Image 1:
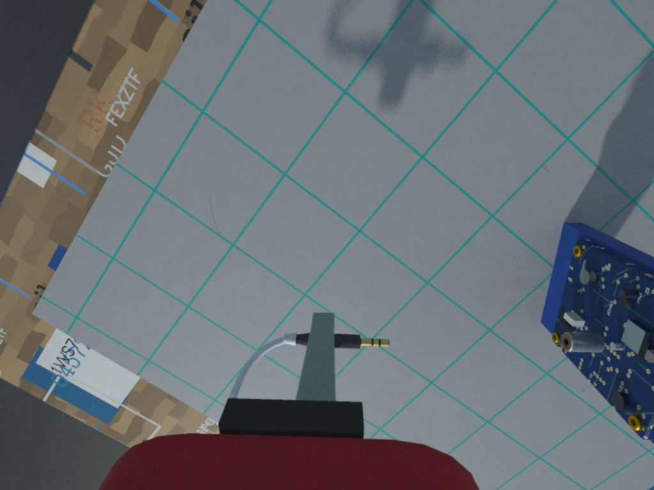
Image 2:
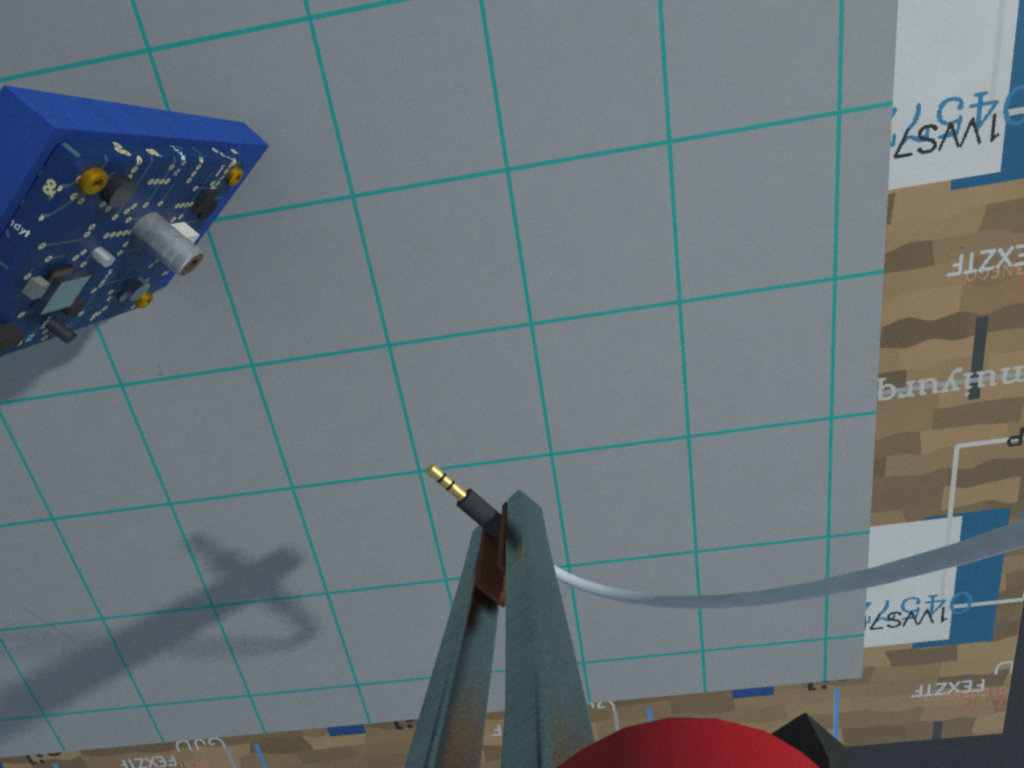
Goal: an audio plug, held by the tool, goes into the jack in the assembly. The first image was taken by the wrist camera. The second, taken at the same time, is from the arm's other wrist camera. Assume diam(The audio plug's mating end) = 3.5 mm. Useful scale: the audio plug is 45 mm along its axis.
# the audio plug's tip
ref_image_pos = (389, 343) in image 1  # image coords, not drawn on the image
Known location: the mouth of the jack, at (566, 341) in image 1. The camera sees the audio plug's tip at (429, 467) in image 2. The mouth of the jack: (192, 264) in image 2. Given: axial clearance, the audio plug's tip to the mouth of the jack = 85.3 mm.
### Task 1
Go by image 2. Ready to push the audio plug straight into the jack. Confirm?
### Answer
No. Shift the audio plug 1.5 mm toward the top of the picture and 3.6 mm further from the camera. Then guide it straight in.
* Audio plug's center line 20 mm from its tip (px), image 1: (347, 341)
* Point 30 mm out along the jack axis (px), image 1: (503, 340)
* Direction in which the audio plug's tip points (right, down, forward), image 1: [1.00, 0.04, -0.02]
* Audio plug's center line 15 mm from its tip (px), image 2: (466, 499)
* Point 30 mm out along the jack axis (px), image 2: (282, 339)
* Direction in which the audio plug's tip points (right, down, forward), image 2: [-0.71, -0.67, -0.22]
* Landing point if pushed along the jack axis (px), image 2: (184, 265)
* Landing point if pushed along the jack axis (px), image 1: (570, 347)

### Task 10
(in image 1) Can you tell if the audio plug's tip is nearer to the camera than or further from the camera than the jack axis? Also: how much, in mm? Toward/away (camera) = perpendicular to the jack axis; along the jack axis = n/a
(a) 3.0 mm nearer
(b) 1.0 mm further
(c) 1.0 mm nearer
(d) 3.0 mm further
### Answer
a

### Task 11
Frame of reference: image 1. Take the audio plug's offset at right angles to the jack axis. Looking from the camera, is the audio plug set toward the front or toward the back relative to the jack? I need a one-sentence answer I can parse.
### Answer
It is set toward the front.

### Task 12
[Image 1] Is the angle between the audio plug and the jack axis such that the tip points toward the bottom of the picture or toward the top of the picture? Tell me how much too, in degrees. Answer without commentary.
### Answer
1 degree down
